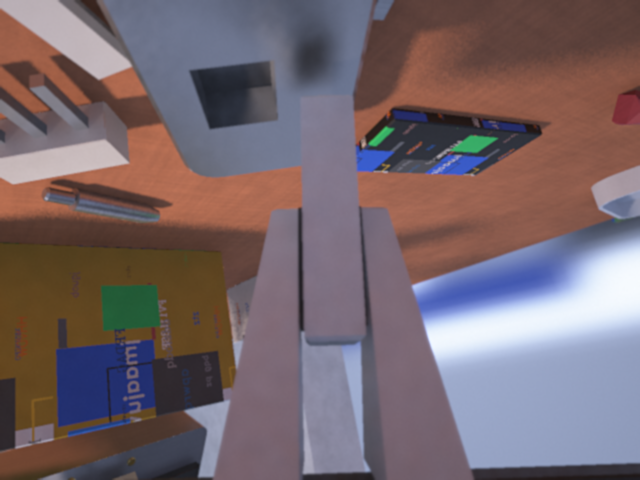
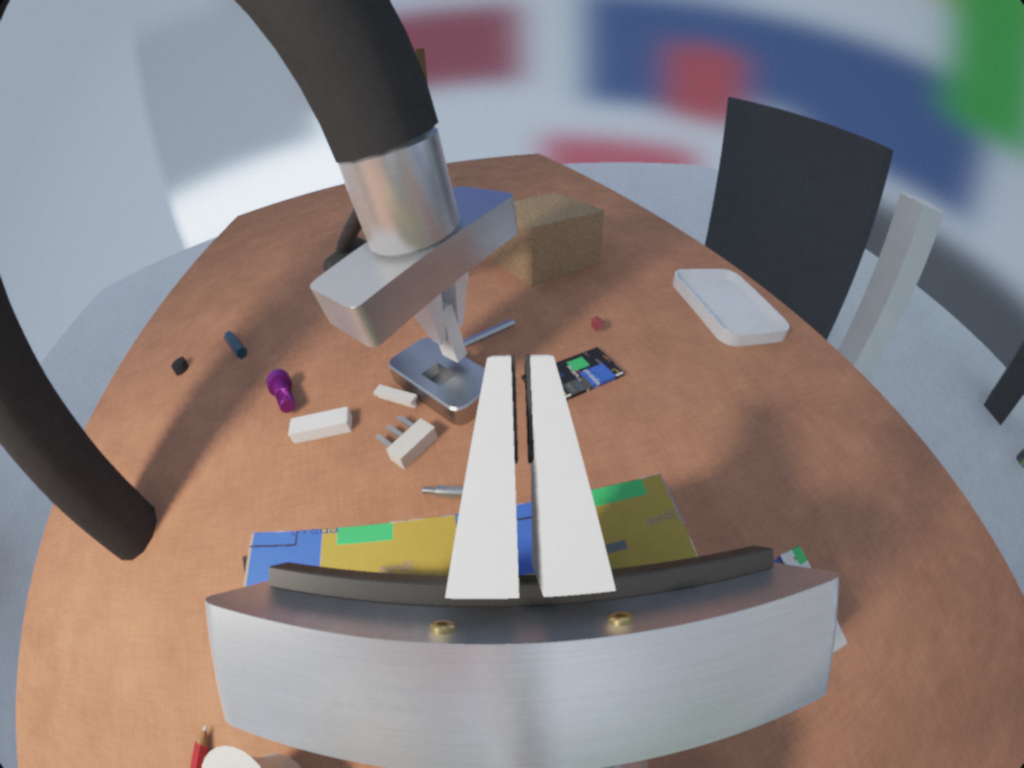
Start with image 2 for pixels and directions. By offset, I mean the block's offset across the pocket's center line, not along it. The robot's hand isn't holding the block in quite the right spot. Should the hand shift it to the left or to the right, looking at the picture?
It should shift it to the left.
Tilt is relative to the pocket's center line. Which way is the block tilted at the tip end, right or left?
Right
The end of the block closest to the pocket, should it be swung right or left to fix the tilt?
It should be swung left.
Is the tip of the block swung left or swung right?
It's swung right.
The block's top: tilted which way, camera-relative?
Toward the camera.
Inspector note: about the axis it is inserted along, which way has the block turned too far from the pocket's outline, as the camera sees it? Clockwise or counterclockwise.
counterclockwise
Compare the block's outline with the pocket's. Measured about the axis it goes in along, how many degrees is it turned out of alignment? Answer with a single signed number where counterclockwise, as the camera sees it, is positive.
+3 degrees
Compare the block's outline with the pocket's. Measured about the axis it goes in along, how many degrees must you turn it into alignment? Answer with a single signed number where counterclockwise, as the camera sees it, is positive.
-3 degrees
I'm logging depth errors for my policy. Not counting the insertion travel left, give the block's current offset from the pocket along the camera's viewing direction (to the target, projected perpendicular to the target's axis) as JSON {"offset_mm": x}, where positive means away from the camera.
{"offset_mm": 12}
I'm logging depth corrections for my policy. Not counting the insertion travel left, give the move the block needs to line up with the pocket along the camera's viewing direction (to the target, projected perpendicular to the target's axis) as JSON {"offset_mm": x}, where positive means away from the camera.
{"offset_mm": -12}
